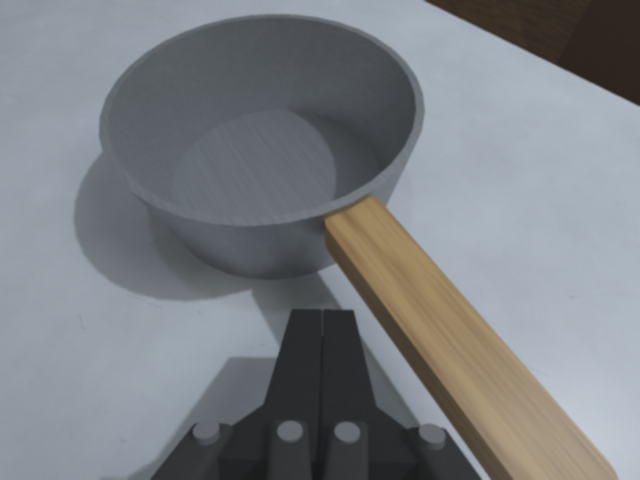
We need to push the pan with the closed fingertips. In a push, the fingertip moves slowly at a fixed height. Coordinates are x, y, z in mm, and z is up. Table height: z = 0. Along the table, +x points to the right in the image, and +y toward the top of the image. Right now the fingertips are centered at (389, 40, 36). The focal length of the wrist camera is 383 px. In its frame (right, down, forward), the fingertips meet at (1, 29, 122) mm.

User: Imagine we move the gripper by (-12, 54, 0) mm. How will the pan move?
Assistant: It slides along with almost no turn.

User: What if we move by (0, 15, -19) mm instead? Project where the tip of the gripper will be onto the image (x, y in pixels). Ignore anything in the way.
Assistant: (323, 311)

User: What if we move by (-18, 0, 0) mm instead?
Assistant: (265, 331)
